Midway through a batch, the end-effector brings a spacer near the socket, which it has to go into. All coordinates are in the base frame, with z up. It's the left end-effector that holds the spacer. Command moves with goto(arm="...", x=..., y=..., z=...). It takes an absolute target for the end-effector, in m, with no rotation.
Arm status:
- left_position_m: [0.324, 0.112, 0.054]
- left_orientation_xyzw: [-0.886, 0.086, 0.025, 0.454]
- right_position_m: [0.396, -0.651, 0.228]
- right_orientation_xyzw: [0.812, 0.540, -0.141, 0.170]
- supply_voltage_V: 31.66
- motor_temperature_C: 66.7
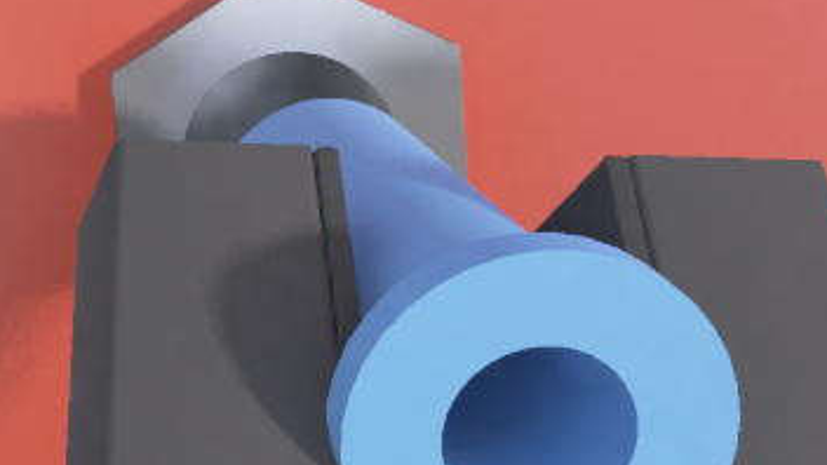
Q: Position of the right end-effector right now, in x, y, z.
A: [0.396, -0.651, 0.228]
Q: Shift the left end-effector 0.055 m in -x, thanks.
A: goto(arm="left", x=0.269, y=0.112, z=0.054)
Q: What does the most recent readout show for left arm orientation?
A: [-0.886, 0.086, 0.025, 0.454]
